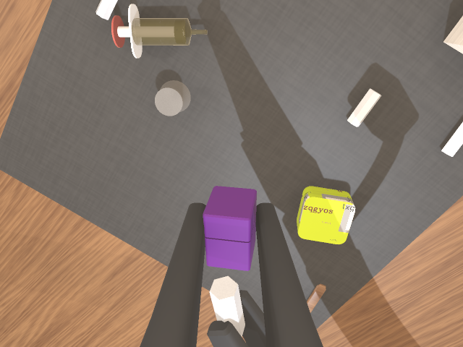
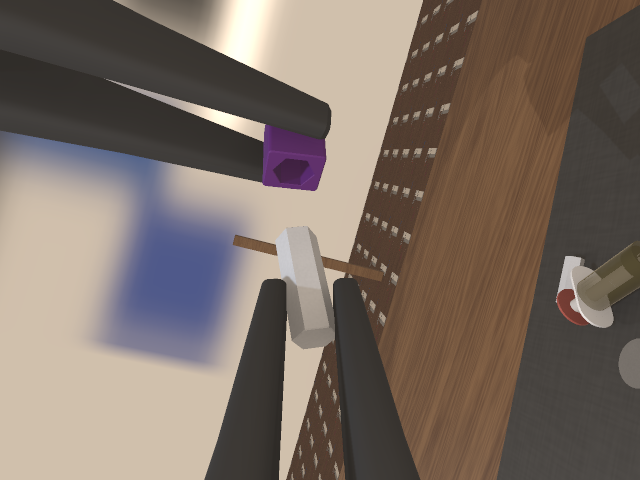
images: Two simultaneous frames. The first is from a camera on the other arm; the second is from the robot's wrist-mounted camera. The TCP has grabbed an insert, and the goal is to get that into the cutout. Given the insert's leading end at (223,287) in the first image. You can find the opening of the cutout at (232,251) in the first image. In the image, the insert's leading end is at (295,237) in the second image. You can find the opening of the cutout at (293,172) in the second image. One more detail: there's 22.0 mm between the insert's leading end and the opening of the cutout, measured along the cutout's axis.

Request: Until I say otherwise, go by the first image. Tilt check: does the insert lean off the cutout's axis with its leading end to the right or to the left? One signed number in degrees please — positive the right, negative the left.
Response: -6

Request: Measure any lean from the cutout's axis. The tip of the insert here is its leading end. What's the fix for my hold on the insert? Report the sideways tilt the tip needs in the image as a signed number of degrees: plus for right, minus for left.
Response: 6°

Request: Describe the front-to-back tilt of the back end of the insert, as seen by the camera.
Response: Leaning away from the camera

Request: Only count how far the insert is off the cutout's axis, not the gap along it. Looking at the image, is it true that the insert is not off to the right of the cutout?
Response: Yes

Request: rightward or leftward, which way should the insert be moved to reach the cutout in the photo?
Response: rightward

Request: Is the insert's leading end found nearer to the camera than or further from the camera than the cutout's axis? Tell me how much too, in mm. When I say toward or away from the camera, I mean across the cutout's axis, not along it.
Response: further, 1.9 mm

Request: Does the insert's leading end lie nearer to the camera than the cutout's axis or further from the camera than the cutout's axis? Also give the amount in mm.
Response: further, 1.9 mm

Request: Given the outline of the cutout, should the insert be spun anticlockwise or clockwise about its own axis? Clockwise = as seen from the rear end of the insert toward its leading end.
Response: clockwise
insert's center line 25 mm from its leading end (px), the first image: (230,319)
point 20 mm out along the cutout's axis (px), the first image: (232,287)
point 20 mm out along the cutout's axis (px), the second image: (294,223)
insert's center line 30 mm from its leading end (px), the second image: (313,327)
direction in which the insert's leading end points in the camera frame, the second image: [-0.18, -0.78, 0.60]
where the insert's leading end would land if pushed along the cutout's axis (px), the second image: (294,181)
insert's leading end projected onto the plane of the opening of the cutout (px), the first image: (222,248)

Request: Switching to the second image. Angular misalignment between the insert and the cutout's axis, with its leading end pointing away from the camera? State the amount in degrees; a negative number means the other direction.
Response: 3

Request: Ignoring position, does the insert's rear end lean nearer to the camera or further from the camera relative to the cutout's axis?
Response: nearer
